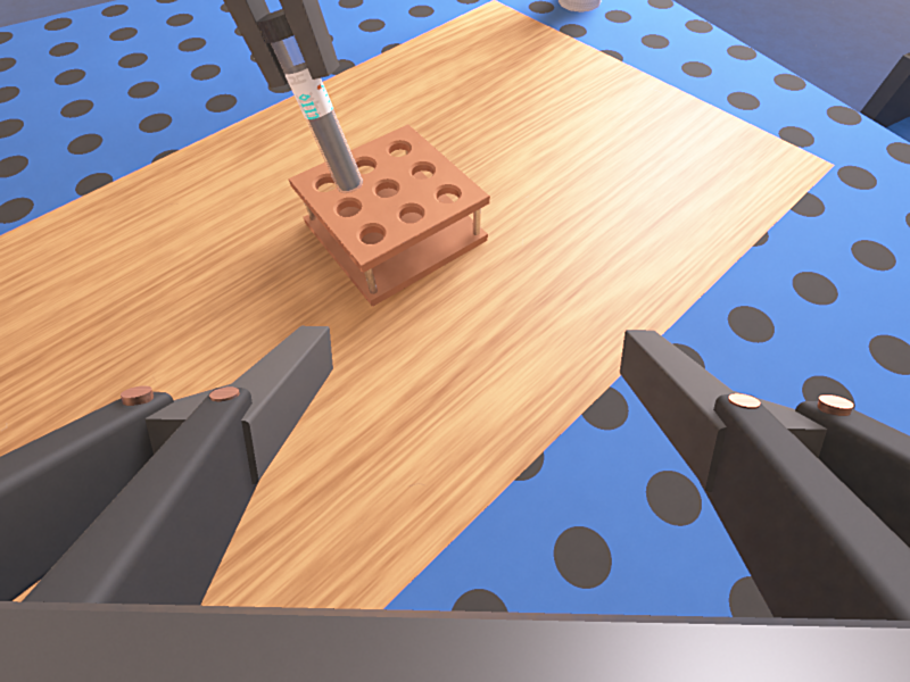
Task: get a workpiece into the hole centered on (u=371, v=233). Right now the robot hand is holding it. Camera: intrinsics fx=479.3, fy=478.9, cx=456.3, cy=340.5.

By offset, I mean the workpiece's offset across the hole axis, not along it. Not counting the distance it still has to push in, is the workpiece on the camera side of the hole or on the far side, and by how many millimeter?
On the camera side, 9 mm.
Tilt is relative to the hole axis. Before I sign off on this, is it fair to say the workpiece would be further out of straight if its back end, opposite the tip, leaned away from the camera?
Yes
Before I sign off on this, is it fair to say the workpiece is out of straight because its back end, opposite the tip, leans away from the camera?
Yes
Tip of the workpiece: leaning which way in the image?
Right
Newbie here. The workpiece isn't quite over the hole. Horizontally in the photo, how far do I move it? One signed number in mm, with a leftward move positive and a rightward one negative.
-5 mm
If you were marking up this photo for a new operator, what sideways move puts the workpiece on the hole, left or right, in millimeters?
Right, 5 mm
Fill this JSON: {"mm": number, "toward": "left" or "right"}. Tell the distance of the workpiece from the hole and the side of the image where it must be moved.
{"mm": 5, "toward": "right"}
